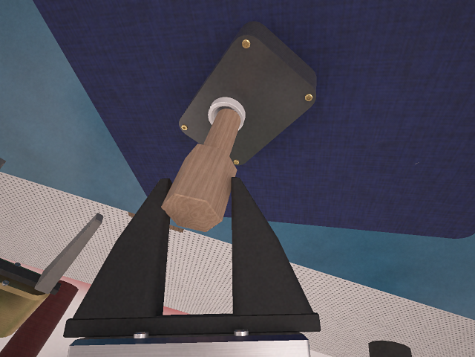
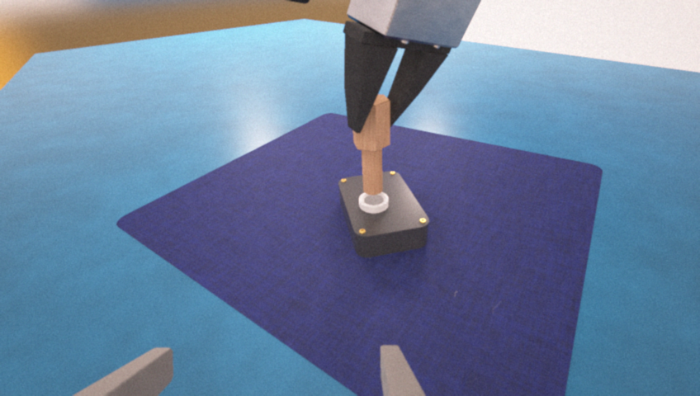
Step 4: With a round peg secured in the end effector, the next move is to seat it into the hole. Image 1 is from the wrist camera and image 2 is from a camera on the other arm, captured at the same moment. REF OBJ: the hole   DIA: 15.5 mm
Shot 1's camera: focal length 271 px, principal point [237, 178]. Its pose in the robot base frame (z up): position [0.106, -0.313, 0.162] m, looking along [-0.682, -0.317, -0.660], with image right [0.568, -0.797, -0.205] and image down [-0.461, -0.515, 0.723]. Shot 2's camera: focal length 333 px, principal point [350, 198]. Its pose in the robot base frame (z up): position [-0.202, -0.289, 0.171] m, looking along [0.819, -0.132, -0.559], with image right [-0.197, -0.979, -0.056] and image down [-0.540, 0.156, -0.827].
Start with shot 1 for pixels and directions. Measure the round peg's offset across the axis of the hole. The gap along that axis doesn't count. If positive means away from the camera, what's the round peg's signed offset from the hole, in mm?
-4.1 mm
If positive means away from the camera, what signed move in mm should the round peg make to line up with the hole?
+4.1 mm
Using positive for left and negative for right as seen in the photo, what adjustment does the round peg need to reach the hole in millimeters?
+1.9 mm
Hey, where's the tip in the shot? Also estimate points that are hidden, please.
[228, 119]
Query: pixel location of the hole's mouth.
[225, 118]
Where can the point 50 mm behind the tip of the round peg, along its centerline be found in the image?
[204, 179]
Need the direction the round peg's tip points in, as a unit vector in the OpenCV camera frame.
[0.20, -0.71, 0.67]
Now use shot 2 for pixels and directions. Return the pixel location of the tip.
[373, 189]
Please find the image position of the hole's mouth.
[373, 198]
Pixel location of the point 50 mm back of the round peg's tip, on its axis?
[371, 128]
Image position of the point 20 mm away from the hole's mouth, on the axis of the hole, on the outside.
[373, 176]
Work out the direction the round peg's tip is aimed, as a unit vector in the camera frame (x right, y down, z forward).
[0.07, 0.83, 0.55]
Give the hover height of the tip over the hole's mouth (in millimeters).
5.0 mm
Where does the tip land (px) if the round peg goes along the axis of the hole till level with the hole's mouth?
[373, 195]
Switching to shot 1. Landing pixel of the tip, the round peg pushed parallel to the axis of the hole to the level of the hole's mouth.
[230, 114]
